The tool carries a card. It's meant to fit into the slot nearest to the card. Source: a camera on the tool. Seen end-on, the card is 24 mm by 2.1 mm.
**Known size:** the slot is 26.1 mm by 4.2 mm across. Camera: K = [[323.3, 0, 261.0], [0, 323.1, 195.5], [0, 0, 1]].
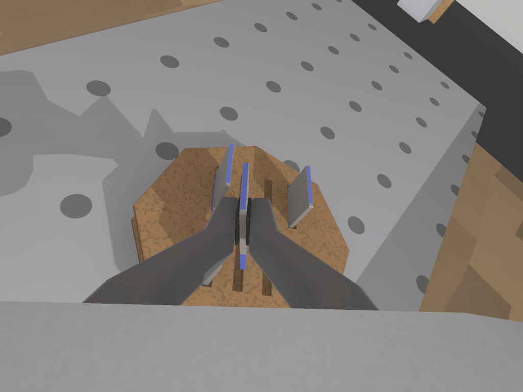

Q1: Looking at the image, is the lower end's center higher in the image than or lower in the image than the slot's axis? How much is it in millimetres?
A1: higher, 2 mm
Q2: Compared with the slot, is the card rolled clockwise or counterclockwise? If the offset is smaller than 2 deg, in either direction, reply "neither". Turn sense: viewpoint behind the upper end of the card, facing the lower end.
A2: neither
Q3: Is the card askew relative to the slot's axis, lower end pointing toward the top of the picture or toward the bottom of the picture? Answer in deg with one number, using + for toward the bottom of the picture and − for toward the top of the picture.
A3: 10
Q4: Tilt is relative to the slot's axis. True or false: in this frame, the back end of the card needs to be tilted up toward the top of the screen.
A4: False
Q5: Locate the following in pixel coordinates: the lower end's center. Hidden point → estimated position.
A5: [244, 243]
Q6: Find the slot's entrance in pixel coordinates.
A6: [239, 260]
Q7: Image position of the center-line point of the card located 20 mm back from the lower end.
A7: [244, 210]
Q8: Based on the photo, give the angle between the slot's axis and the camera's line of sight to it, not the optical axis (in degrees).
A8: 28 deg
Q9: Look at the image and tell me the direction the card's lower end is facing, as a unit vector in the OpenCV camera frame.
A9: [-0.04, 0.69, 0.72]
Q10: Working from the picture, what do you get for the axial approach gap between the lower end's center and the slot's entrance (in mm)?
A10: 13 mm
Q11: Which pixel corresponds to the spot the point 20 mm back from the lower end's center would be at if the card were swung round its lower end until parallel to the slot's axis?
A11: [263, 220]
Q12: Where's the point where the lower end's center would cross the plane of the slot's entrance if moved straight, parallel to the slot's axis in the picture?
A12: [234, 255]
